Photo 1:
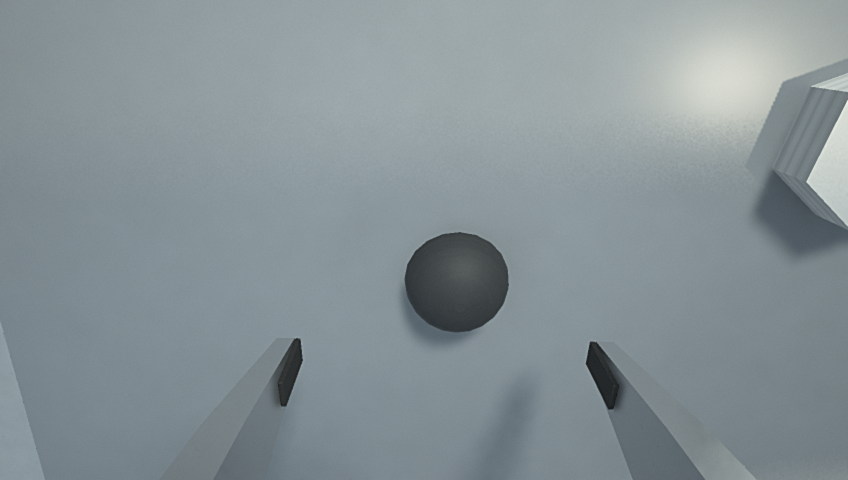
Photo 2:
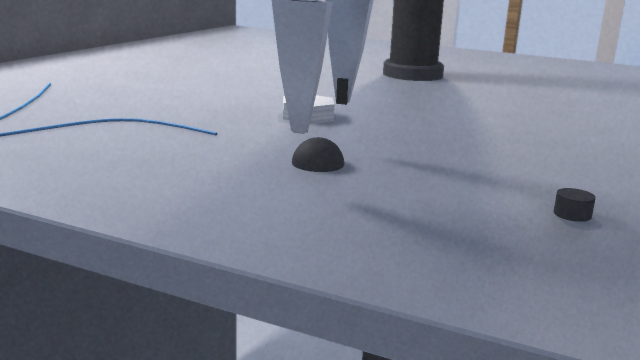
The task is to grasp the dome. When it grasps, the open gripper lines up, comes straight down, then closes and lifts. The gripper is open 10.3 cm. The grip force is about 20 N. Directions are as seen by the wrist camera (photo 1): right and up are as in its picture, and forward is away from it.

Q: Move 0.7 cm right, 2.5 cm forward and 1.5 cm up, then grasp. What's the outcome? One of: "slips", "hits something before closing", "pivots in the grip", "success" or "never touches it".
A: slips

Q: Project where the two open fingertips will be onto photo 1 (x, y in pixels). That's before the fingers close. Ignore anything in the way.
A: (334, 298) and (583, 301)

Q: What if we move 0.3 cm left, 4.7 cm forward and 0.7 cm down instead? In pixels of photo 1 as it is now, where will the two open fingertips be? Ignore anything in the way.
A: (321, 340) and (545, 342)

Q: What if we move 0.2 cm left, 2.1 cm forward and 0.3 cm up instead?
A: (310, 328) and (564, 331)
